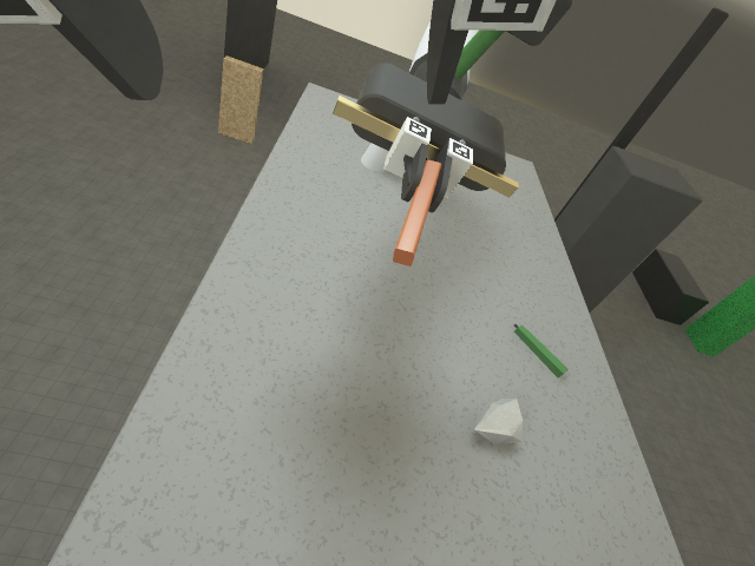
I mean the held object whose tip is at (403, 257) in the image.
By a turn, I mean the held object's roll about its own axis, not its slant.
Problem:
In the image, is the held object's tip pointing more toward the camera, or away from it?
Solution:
toward
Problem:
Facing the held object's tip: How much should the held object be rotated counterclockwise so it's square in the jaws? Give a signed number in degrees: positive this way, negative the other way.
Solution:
-18
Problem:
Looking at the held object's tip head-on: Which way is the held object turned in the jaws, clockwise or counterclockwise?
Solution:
counterclockwise
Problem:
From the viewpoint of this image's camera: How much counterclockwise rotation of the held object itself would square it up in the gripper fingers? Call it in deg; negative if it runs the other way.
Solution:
-18
